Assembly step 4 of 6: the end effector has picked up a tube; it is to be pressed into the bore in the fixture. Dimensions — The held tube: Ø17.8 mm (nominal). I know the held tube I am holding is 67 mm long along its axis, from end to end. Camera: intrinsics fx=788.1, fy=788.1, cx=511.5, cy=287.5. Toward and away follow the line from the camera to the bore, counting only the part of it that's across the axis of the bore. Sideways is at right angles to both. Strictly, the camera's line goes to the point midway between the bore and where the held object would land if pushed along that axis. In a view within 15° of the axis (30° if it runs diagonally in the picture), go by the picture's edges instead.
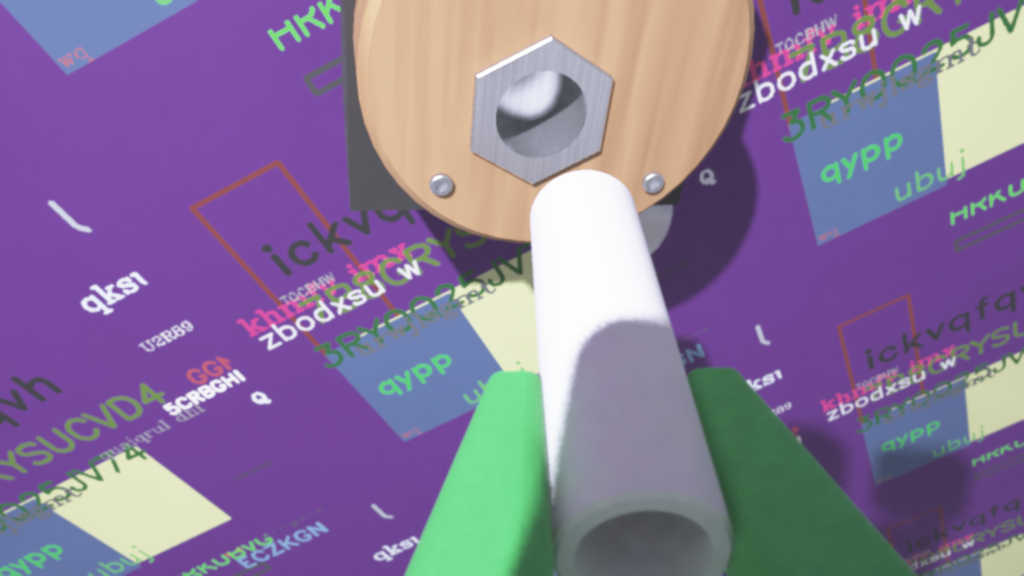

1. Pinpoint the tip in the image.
(583, 218)

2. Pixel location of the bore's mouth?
(541, 116)

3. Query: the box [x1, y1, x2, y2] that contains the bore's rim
[495, 71, 587, 157]

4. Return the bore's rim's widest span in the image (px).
94 px

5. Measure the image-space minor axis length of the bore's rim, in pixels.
83 px

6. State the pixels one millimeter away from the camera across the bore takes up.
4.2

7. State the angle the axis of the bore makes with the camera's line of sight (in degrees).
29°

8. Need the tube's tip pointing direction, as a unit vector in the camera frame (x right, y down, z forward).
[-0.01, -0.56, 0.83]

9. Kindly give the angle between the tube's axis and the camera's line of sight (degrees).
29°

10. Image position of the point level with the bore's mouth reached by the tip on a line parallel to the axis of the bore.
(528, 107)

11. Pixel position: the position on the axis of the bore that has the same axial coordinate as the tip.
(598, 228)

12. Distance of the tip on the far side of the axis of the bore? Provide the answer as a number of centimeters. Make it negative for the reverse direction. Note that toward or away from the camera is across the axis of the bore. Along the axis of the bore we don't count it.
-0.32

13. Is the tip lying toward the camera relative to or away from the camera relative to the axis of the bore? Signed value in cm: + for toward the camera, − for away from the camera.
+0.32

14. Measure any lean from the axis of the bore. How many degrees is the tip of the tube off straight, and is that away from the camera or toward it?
8°, away from the camera

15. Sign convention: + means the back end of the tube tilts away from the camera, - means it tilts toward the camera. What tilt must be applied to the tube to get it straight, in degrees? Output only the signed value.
+8

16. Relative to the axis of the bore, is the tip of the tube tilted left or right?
Right

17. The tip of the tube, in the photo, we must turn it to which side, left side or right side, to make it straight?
left
